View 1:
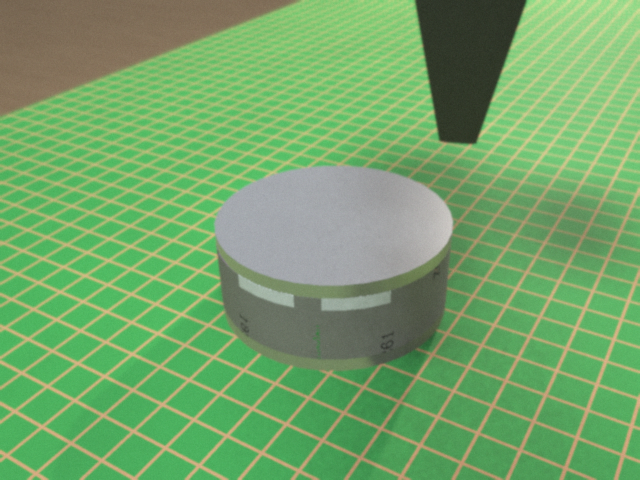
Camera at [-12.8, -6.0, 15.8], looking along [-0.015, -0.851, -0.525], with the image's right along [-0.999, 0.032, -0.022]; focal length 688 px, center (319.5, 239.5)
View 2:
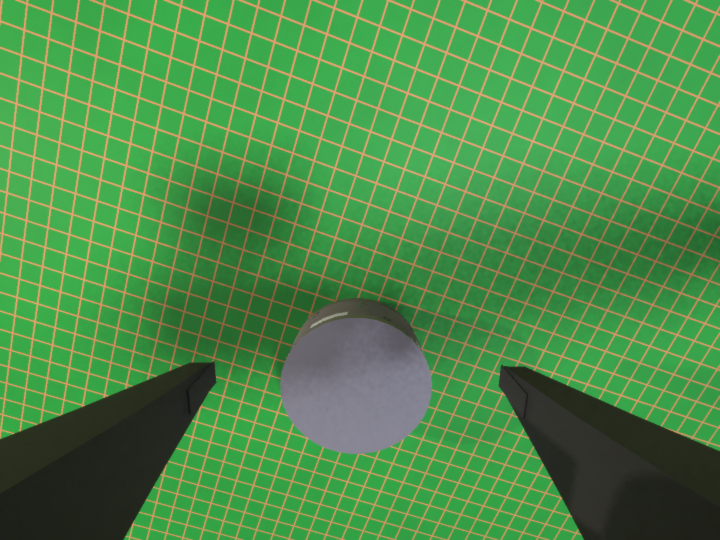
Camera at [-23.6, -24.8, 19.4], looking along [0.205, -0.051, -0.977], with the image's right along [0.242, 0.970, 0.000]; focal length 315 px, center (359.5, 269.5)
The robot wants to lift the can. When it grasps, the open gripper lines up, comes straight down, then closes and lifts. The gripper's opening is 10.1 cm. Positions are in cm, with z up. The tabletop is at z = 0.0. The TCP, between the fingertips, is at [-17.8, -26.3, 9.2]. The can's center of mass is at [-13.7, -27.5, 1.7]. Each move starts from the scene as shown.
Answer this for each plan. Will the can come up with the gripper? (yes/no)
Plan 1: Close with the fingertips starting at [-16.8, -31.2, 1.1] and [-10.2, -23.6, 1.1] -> yes
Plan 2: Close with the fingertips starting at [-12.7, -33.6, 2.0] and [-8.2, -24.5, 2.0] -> no
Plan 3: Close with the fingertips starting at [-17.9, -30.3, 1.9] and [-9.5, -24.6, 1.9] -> yes
